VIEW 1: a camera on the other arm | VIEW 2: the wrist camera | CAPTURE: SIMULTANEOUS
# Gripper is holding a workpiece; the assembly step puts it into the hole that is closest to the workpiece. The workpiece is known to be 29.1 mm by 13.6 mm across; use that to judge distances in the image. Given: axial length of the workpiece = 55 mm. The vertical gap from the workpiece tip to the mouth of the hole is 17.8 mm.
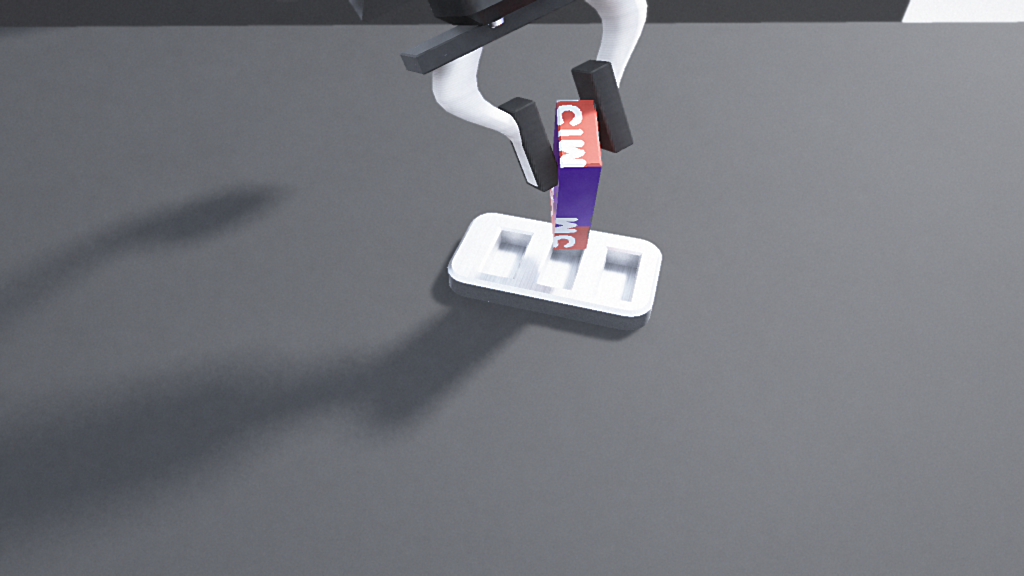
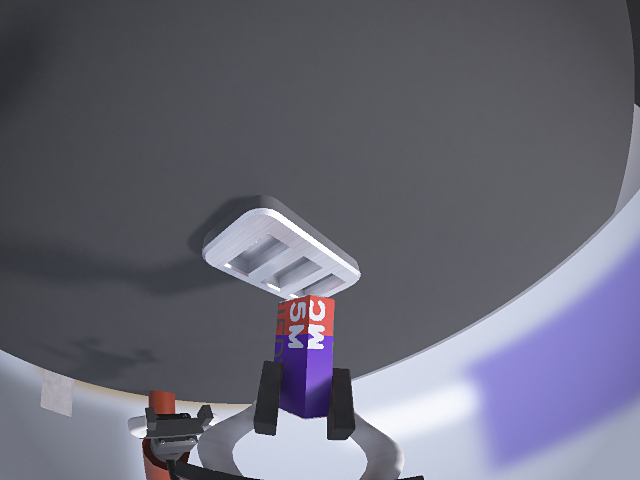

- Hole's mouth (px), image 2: (290, 275)
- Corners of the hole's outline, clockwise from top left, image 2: (262, 282), (303, 257), (320, 268), (280, 290)
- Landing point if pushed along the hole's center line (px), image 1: (565, 252)
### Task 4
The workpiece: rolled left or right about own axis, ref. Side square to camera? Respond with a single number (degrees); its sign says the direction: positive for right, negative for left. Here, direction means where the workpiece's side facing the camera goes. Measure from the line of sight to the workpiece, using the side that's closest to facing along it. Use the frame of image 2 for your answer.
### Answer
33
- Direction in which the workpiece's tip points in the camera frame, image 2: [0.04, -0.90, 0.43]
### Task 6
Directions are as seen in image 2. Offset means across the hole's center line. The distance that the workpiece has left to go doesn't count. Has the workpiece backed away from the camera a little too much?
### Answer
No
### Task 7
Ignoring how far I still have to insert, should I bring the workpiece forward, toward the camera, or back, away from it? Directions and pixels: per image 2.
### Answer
I should bring it back.
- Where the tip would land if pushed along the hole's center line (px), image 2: (300, 270)
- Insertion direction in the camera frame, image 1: [0.00, 0.72, 0.69]
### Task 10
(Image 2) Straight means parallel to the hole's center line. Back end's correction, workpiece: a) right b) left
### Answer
a
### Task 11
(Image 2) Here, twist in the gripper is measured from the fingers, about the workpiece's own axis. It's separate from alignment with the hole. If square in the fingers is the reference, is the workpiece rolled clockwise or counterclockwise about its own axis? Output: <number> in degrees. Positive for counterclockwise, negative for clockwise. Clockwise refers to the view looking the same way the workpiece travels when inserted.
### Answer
-30
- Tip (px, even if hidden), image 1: (567, 220)
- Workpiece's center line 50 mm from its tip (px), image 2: (299, 402)
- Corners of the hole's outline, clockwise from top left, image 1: (553, 237), (584, 243), (569, 288), (536, 281)
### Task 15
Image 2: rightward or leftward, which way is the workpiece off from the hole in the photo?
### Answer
rightward
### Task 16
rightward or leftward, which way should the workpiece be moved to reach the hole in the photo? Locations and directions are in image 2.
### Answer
leftward
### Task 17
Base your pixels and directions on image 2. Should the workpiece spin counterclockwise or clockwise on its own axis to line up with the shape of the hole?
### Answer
Clockwise
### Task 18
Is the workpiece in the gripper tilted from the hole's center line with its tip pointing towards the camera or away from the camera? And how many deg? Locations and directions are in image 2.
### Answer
Towards, 15°
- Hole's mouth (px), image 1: (561, 261)
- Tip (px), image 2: (304, 300)
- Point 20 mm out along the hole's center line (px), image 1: (563, 225)
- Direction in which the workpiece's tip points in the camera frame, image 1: [0.02, 0.46, 0.89]
